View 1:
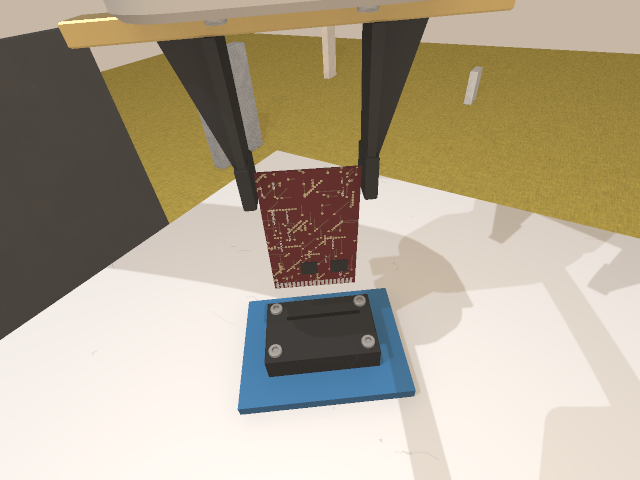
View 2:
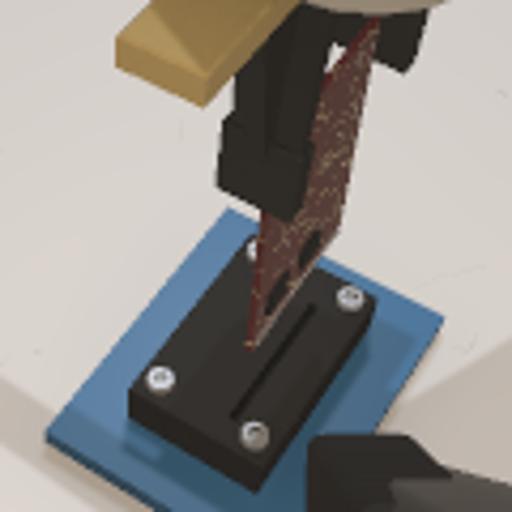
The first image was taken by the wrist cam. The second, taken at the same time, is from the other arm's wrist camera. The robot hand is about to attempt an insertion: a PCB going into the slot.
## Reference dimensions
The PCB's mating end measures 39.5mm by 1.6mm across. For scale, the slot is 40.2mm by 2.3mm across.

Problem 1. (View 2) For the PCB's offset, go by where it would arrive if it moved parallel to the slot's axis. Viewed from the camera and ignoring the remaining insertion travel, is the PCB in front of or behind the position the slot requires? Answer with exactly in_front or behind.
behind
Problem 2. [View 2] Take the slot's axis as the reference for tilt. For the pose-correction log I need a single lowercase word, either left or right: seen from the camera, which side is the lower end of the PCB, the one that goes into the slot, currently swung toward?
right
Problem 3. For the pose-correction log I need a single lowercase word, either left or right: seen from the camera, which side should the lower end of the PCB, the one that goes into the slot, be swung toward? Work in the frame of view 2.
left
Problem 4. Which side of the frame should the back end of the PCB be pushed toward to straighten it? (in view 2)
Right
